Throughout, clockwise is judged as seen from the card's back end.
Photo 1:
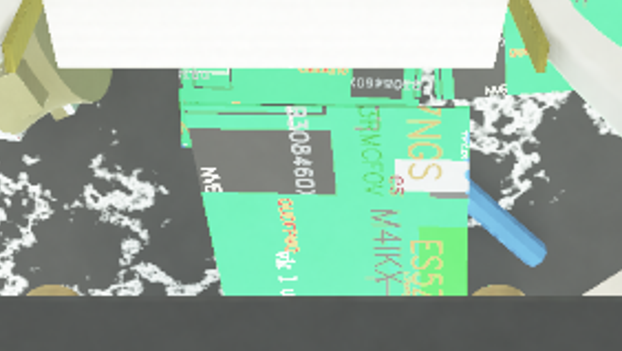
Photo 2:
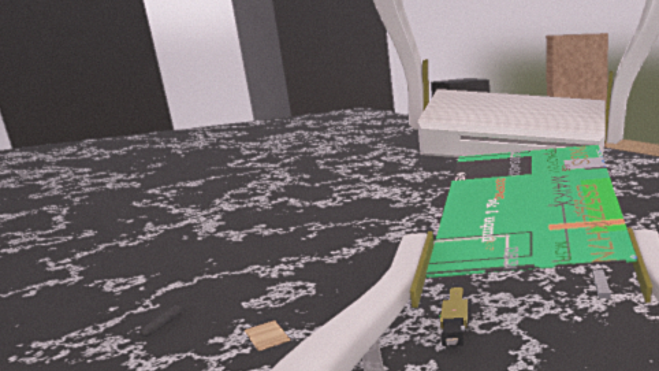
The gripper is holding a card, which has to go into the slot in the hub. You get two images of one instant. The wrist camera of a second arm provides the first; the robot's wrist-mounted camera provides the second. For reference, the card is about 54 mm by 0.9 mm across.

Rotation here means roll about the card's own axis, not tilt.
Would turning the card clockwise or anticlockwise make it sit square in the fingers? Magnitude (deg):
clockwise, 4.0°
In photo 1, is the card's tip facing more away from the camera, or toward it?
toward
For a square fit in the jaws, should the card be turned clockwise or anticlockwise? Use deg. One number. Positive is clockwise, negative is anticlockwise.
+4.0
